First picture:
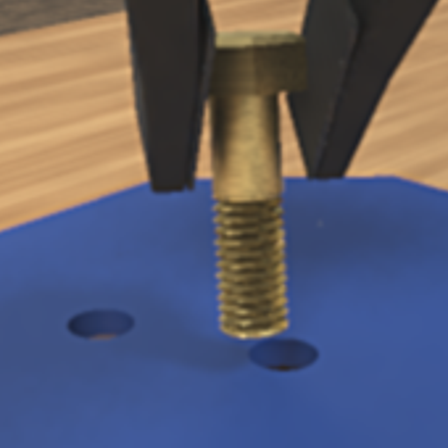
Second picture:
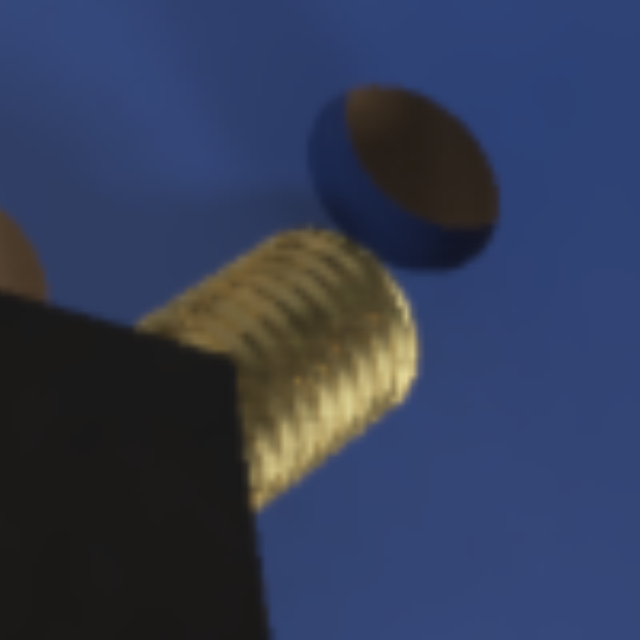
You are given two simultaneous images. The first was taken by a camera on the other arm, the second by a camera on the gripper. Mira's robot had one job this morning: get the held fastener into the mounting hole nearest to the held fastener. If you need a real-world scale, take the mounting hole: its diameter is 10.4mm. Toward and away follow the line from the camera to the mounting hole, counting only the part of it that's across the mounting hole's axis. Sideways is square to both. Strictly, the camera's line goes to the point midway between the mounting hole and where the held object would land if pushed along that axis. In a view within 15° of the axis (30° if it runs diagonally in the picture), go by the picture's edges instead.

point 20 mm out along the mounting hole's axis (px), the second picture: [217, 389]
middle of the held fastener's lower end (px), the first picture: [254, 328]
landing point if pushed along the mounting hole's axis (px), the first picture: [254, 363]
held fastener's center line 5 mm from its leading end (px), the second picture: [279, 358]

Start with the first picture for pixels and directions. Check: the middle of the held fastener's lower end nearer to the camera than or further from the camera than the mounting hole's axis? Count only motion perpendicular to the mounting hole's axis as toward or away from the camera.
nearer

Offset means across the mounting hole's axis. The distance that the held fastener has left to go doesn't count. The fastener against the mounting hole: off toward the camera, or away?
toward the camera

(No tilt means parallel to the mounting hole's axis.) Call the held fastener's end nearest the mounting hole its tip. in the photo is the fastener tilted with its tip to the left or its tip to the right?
right

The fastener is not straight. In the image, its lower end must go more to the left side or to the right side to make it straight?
left
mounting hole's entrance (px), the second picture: [401, 179]
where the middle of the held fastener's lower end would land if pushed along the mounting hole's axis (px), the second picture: [383, 262]

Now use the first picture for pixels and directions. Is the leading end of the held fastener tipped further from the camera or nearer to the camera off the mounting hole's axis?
nearer
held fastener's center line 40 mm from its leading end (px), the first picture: [240, 40]
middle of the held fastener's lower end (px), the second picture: [337, 317]
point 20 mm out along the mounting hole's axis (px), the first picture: [285, 227]
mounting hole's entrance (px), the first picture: [283, 354]

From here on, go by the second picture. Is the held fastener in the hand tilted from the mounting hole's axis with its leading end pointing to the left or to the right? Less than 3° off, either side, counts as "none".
right

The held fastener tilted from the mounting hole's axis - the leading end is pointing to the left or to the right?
right
